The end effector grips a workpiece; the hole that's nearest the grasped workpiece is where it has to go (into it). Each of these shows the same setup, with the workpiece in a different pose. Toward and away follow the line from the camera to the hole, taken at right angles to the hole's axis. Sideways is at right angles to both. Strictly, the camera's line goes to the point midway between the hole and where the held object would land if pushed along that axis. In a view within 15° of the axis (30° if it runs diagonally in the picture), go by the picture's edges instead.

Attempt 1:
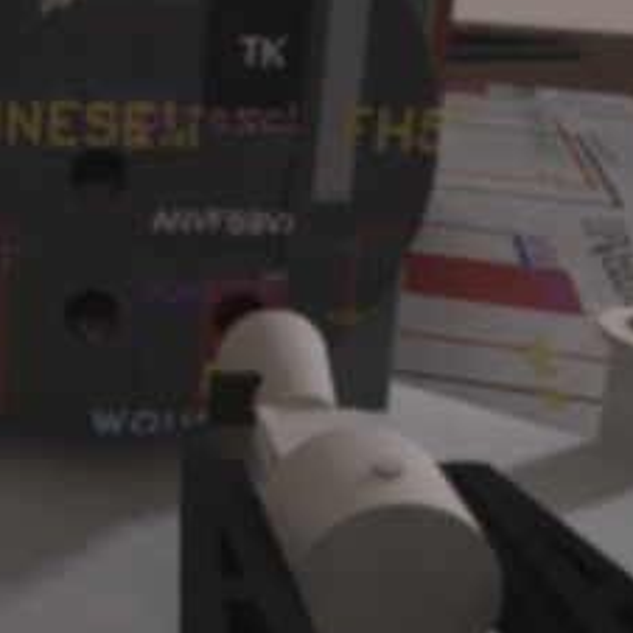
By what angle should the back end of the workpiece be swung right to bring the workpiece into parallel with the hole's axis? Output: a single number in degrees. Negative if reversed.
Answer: 0
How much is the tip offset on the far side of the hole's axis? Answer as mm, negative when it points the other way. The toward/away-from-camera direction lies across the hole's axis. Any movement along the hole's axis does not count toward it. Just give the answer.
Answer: -2.3
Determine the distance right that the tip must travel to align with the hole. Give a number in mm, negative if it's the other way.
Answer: -1.2
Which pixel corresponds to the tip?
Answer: (257,335)
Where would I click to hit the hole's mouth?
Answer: (239,318)

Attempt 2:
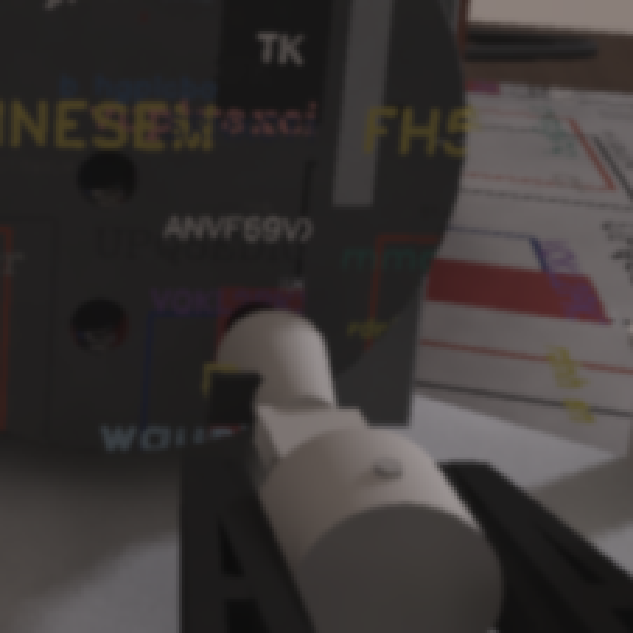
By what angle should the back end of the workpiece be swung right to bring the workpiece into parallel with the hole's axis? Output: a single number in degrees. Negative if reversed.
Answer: 0
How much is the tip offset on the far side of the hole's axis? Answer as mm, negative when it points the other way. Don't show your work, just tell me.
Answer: 0.0
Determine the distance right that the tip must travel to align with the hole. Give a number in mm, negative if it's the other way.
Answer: 0.0
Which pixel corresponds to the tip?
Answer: (257,335)
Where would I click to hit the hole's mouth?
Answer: (254,329)

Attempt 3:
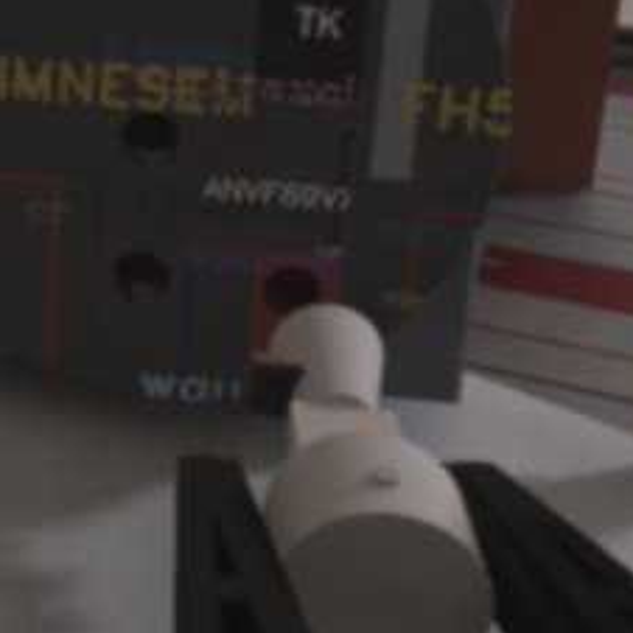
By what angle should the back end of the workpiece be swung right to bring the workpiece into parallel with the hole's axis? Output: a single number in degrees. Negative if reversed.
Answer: 0
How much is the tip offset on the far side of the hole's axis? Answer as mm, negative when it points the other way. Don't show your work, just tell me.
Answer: 0.9
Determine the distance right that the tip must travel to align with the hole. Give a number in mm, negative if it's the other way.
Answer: -2.7
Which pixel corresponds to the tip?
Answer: (319,327)
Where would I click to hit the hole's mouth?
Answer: (291,292)

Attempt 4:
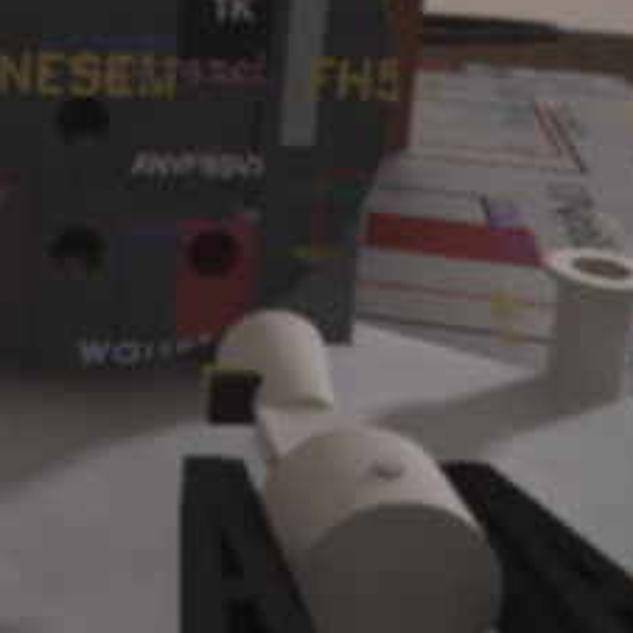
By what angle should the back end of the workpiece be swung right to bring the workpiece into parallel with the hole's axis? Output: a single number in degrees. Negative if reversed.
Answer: 0
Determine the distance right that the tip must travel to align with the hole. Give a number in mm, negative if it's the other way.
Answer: -0.2
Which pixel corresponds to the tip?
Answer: (257,336)
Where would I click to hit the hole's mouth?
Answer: (212,254)

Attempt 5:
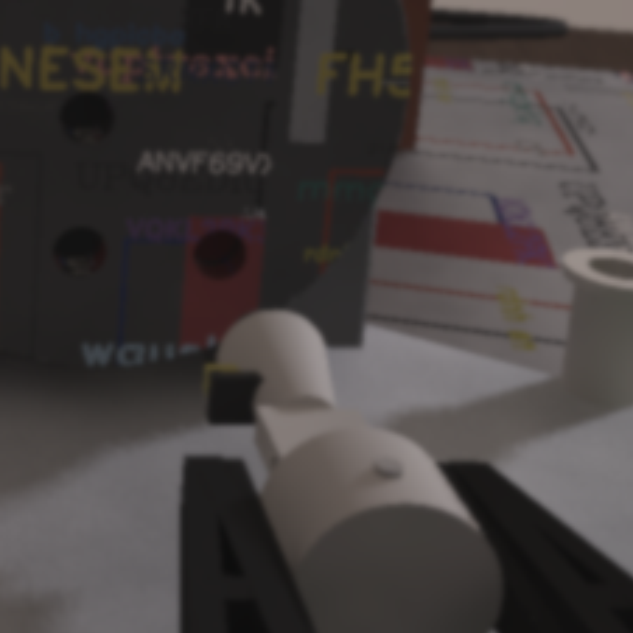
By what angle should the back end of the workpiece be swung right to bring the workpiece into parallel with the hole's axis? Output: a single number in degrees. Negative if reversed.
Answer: 0
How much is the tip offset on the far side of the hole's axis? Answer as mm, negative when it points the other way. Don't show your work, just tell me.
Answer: 2.0
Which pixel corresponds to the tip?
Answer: (257,335)
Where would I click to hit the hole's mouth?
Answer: (220,254)

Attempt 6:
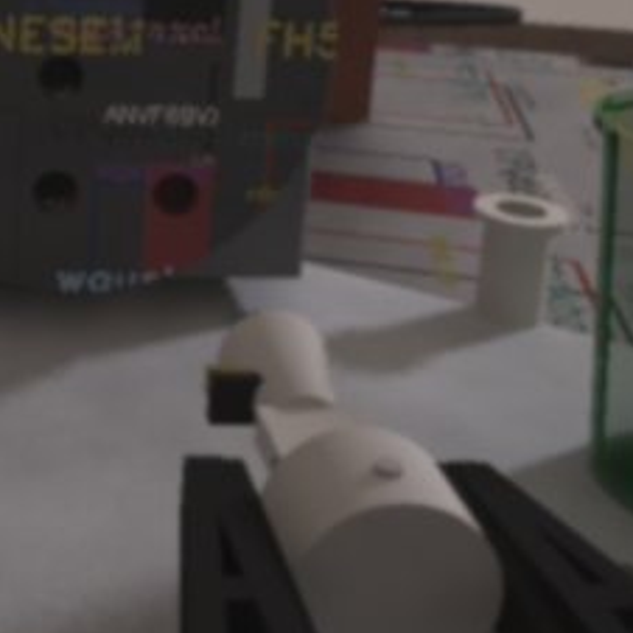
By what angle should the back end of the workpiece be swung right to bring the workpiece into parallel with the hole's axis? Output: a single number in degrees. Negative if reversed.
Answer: 0
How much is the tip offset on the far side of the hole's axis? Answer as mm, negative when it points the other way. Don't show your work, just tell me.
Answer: -0.6
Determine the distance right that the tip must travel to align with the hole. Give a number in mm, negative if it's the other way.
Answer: -1.3
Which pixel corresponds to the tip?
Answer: (257,335)
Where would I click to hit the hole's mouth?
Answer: (175,195)

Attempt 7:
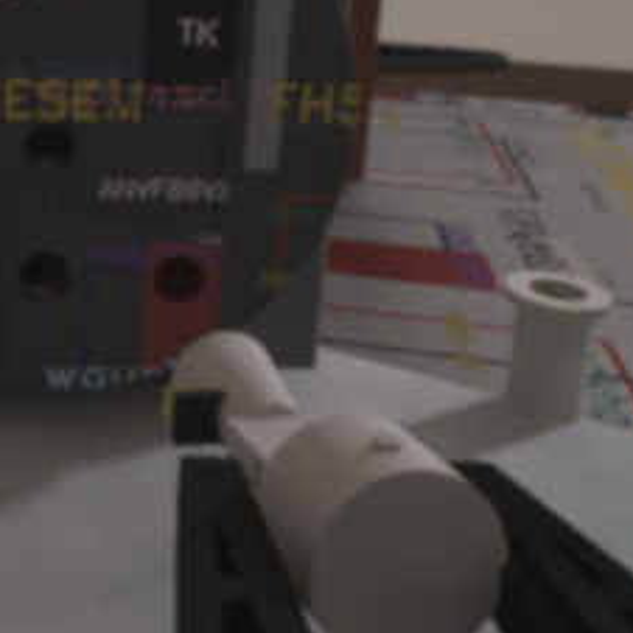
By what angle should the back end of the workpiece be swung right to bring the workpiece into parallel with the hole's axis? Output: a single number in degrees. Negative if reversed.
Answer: -9
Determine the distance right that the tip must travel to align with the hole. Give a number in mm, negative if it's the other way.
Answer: 3.0
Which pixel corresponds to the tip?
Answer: (202,364)
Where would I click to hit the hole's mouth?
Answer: (178,279)
